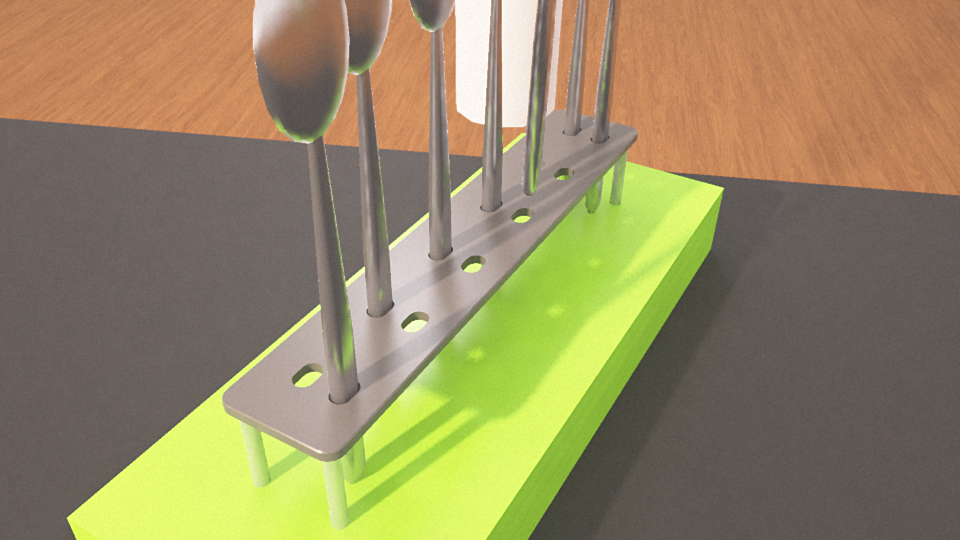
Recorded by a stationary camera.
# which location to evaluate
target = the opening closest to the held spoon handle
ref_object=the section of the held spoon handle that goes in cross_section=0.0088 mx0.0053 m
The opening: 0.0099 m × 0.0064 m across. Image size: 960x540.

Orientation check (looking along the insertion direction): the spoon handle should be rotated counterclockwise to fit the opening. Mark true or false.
False

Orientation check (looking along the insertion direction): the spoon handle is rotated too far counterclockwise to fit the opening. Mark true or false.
True

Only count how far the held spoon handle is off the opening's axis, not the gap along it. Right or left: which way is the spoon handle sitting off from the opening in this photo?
right

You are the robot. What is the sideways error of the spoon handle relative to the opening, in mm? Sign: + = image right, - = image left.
+2.2 mm

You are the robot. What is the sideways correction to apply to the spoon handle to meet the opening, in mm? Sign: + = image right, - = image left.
-2.2 mm

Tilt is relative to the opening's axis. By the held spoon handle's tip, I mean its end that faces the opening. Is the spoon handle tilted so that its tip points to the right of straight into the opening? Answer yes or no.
no

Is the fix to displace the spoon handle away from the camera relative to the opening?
Yes
